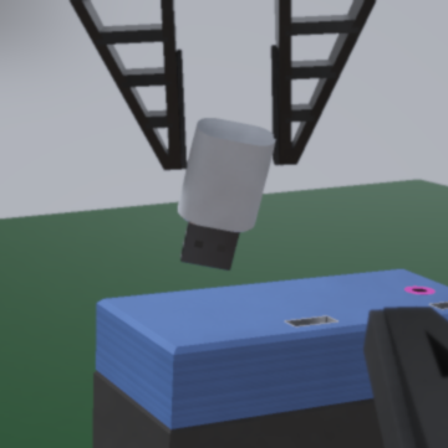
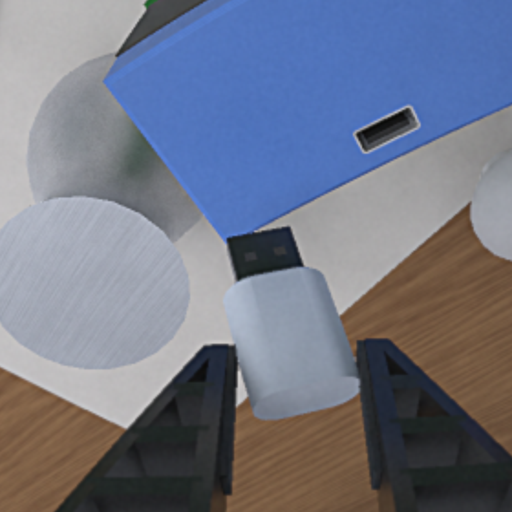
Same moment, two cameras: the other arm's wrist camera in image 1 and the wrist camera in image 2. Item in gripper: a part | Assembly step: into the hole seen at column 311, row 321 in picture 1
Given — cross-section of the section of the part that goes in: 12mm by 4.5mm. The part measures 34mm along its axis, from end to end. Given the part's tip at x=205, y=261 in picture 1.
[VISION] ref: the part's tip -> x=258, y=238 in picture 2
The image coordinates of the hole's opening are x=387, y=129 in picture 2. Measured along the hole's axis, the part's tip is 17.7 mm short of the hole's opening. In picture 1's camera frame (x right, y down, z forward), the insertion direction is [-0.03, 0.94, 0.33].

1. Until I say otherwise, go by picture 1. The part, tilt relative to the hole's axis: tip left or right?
Left
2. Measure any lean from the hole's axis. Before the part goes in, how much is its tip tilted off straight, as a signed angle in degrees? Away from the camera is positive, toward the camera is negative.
+16.6°
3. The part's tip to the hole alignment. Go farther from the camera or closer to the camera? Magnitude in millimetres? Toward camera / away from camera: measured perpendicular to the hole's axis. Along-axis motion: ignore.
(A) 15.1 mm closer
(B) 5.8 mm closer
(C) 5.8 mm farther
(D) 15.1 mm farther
D
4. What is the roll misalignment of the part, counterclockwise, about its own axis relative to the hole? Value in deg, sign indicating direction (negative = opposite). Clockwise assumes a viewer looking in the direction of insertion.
-27.1
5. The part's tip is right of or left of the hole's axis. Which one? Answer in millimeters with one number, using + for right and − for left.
-26.5
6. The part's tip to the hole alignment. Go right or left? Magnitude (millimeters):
26.5 mm right
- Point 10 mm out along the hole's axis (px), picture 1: x=314, y=282
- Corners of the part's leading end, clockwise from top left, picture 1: x=180, y=252, x=230, y=261, x=230, y=271, x=179, y=262
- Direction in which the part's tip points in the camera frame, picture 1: [-0.18, 0.79, 0.59]
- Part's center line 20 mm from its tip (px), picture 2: x=285, y=326
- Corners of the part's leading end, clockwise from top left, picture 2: x=225, y=236, x=290, y=224, x=289, y=240, x=227, y=252
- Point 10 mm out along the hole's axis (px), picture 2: x=398, y=148
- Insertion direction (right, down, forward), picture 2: [-0.12, -0.69, 0.72]
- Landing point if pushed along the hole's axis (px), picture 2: x=254, y=194
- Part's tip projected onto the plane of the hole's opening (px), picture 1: x=202, y=333
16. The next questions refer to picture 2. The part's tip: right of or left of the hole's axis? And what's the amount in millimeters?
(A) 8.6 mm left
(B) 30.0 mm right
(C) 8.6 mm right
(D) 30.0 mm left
D
